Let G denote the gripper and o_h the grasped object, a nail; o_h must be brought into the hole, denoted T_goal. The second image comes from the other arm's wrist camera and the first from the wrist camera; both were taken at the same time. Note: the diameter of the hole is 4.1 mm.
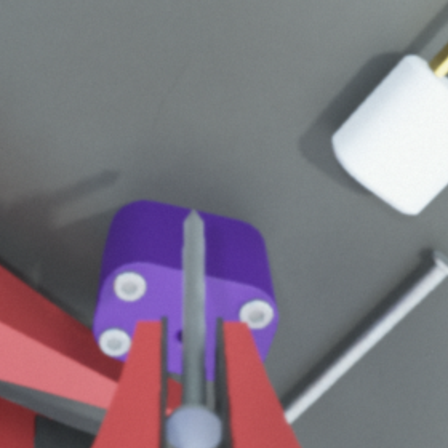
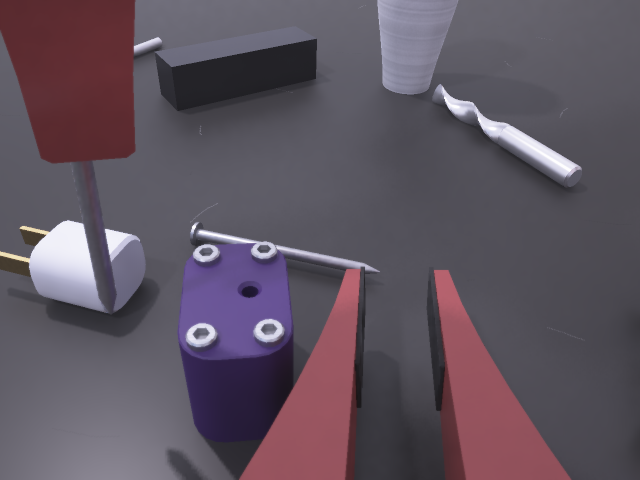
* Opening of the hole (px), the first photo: x=186, y=339
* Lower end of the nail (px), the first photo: x=193, y=210
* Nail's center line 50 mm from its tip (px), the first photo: x=193, y=367
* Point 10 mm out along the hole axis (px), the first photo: x=186, y=365
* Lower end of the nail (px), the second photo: x=111, y=313
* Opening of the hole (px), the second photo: x=249, y=289
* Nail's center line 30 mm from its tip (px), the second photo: x=89, y=202
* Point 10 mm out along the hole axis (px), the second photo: x=247, y=257
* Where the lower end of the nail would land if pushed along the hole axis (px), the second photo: x=112, y=317
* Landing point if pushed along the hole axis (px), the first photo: x=193, y=208
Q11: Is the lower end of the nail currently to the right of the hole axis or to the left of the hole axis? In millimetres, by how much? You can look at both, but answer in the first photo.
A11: Right, 2.2 mm
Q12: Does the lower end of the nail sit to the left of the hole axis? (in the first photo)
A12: No
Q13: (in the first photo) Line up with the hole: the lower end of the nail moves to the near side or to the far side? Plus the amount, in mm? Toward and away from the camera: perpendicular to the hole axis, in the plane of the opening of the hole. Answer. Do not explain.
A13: Far side, 31.2 mm
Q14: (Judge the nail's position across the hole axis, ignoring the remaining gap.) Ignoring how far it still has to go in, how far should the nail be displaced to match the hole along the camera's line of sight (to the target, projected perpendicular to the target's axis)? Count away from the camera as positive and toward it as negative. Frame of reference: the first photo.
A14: +31.2 mm
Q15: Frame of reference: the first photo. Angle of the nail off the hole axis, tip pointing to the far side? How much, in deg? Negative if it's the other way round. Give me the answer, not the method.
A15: -3
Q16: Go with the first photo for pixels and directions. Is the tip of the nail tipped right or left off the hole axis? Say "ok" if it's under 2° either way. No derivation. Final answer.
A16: ok
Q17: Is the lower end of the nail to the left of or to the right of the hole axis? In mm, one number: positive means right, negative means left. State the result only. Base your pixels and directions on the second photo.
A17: -31.3
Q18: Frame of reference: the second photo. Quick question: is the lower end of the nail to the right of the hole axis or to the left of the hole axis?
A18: Left
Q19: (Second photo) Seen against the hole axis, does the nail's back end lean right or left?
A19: Right
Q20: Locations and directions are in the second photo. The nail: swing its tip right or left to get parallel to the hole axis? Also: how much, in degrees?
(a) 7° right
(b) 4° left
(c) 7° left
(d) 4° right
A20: d
